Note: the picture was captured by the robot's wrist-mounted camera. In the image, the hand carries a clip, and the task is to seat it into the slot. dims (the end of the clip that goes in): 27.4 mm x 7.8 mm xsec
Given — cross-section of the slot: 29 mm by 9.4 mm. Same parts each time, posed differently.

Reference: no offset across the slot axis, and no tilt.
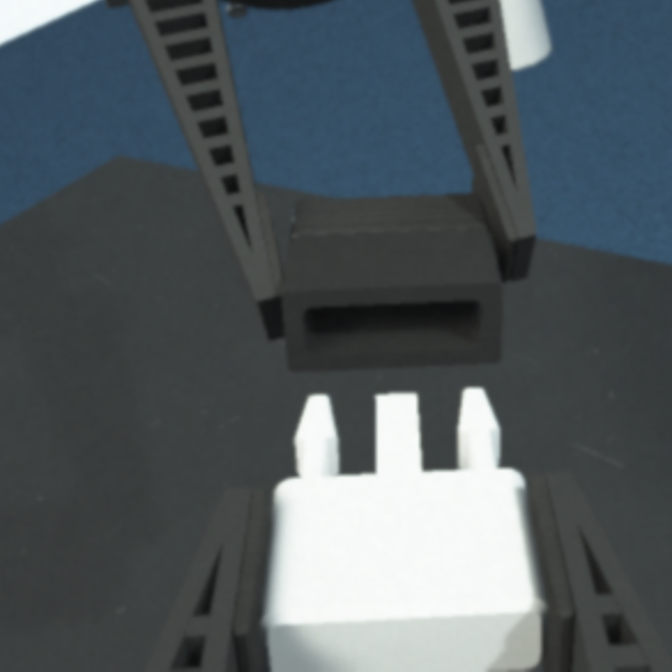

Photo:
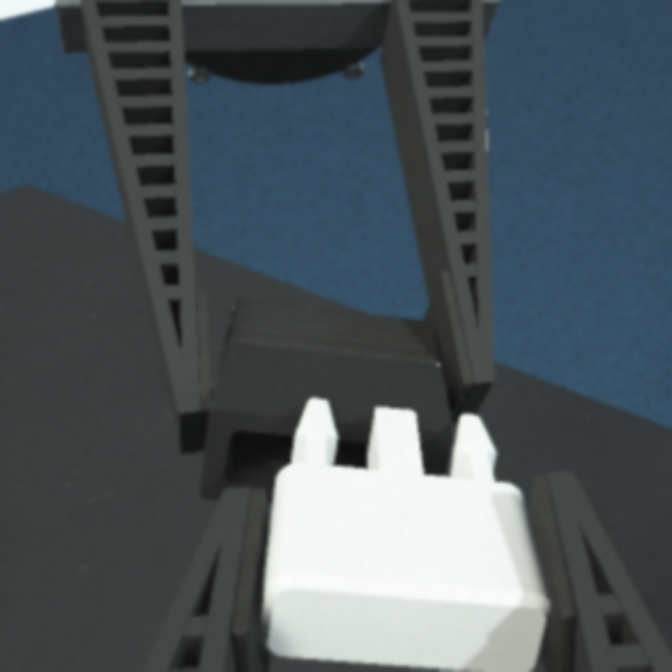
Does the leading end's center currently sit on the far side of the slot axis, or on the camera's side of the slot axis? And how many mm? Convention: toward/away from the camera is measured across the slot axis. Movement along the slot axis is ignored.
Camera's side, 6 mm
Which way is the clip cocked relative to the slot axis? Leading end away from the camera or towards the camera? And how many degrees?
Away, 4 degrees
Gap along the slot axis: 0 mm

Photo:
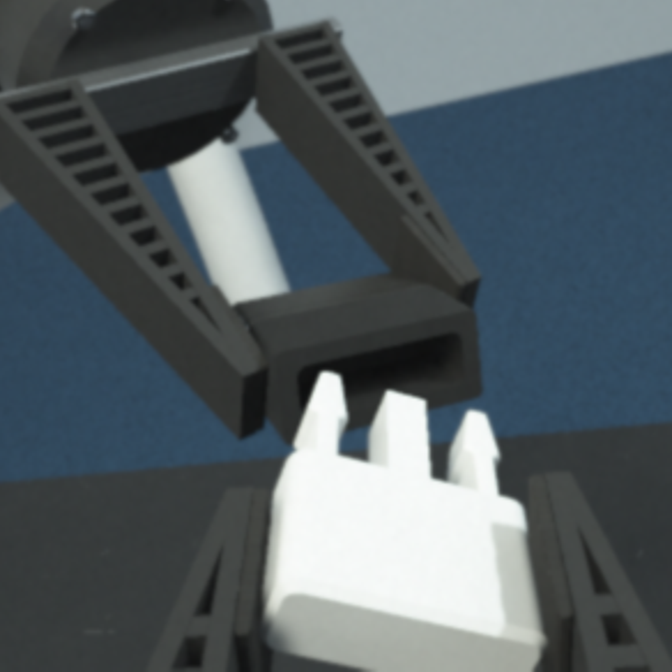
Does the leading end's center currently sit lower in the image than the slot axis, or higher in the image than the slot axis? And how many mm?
Higher, 2 mm
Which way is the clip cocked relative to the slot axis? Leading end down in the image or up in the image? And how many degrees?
Up, 18 degrees
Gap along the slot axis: 21 mm

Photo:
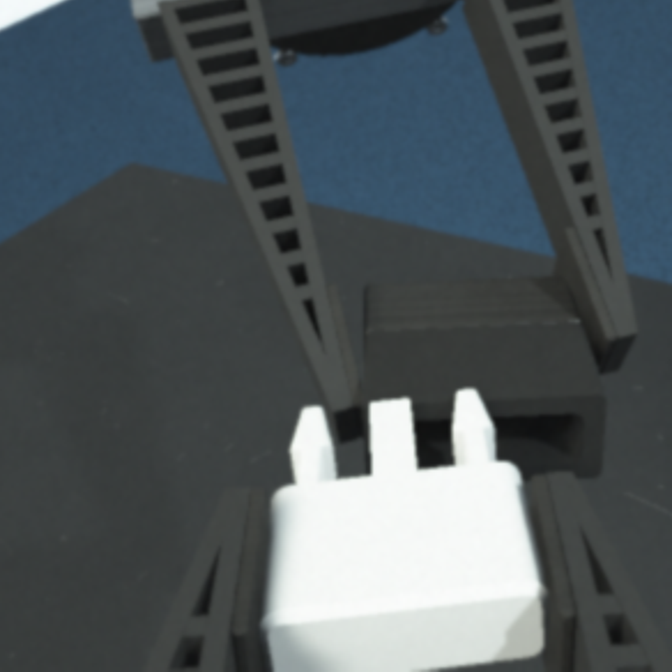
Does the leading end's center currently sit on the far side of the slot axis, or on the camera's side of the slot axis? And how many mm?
Camera's side, 6 mm
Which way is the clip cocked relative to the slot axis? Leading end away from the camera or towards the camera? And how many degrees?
Away, 4 degrees
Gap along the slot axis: 1 mm

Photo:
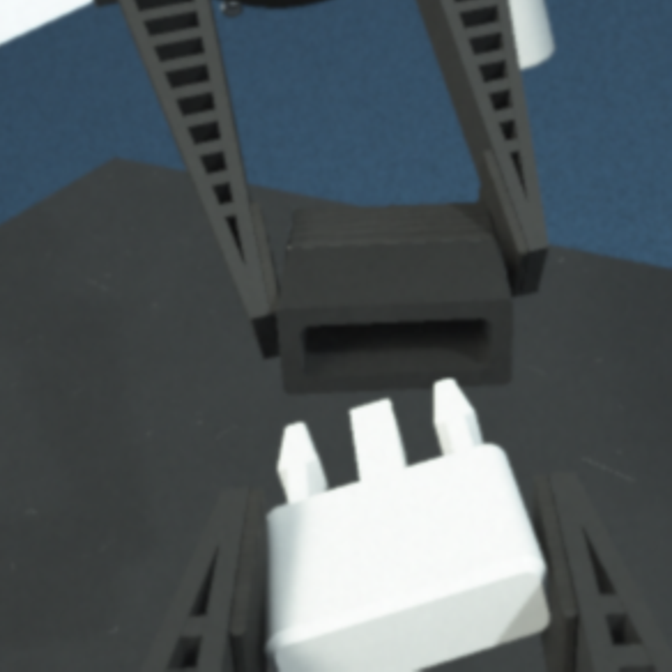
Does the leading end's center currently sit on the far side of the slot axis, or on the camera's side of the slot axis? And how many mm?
Far side, 5 mm
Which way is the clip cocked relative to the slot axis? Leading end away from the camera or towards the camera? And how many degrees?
Away, 4 degrees
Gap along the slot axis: 11 mm

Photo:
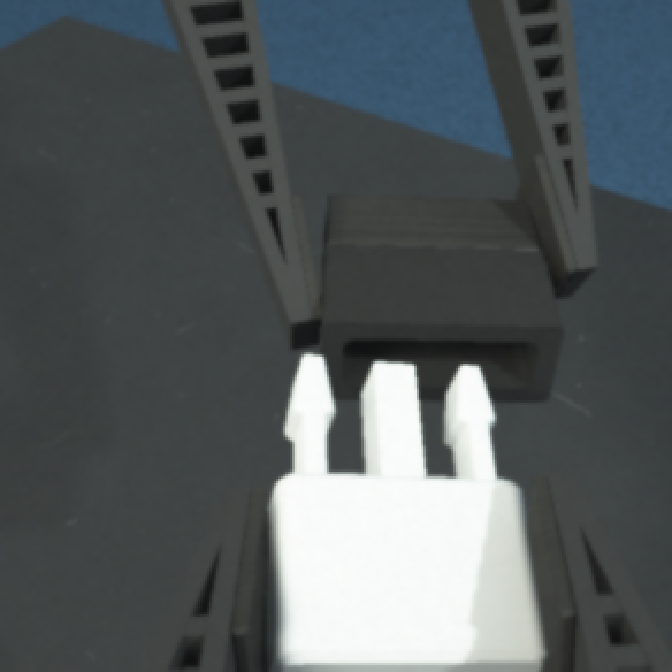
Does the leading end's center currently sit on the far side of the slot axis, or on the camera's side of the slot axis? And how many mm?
Camera's side, 6 mm
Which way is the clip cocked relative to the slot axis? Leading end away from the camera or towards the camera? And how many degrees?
Towards, 13 degrees
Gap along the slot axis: 8 mm
